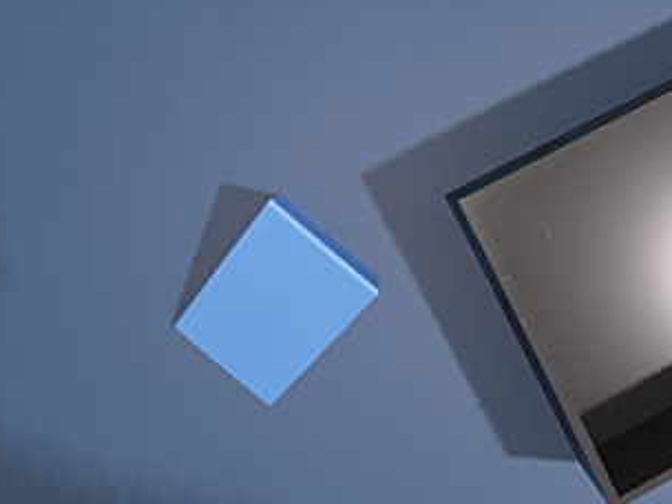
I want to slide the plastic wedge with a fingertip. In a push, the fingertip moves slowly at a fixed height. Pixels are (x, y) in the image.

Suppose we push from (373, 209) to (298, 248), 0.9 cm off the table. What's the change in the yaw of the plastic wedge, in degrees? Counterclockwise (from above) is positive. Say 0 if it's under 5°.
24
